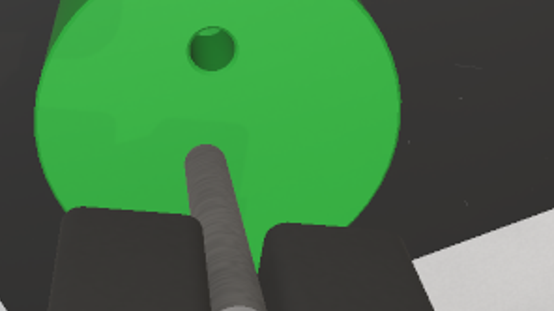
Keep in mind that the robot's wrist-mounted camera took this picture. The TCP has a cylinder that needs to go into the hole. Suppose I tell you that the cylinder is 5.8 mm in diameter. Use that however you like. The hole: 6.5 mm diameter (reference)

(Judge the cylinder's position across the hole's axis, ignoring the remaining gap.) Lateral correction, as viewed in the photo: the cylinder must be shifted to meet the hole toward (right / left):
Right
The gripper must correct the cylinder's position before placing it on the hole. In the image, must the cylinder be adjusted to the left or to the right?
To the right
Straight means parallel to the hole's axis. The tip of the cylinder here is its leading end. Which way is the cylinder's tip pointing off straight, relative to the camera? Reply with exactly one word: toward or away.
away
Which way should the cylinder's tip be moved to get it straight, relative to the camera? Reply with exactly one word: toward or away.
toward
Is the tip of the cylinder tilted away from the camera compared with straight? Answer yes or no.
yes
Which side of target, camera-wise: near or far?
Far.
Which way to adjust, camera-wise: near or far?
Near.
